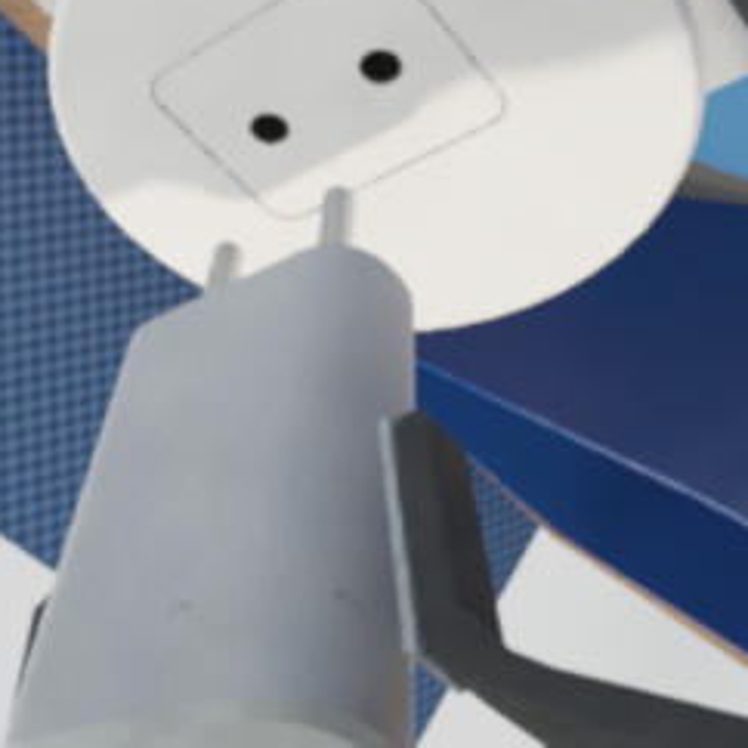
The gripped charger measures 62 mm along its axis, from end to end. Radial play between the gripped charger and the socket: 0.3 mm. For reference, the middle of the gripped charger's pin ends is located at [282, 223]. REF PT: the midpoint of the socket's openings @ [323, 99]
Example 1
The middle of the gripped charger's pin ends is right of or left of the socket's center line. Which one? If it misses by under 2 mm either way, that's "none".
left
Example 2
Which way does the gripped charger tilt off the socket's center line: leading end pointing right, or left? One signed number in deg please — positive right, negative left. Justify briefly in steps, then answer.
Leading end at [282, 223]
50 mm back along its center line: [213, 624]
If it were straight, that would be at [226, 635]
The difference has a component of 13.9 px left
At about 11.34 px/mm, that's 13.9 / 11.34 = 1.2 mm
Its rear end leans asin(1.2 / 50) = 1° that way, so its leading end points right
So: 1
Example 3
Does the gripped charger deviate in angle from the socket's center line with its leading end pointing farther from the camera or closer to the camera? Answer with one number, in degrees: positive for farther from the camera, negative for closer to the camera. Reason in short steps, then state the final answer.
Leading end at [282, 223]
50 mm back along its center line: [213, 624]
If it were straight, that would be at [226, 635]
The difference has a component of 7.8 px closer to the camera
At about 5.26 px/mm, that's 7.8 / 5.26 = 1.5 mm
Its rear end leans asin(1.5 / 50) = 2° that way, so its leading end points farther from the camera
So: 2
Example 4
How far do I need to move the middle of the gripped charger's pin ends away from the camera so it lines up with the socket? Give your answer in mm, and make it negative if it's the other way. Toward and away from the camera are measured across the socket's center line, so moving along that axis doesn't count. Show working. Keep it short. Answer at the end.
Leading end at [282, 223], socket at [323, 99]
Gap along the axis ≈ 11.2 mm
Pushed straight in, it lands at [290, 166]
Its miss has a component of 71.6 px farther from the camera
Scale that way ≈ 5.46 px/mm
Offset = 71.6 / 5.46 = 13.1 mm
So: -13.1
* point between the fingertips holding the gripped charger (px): [233, 519]
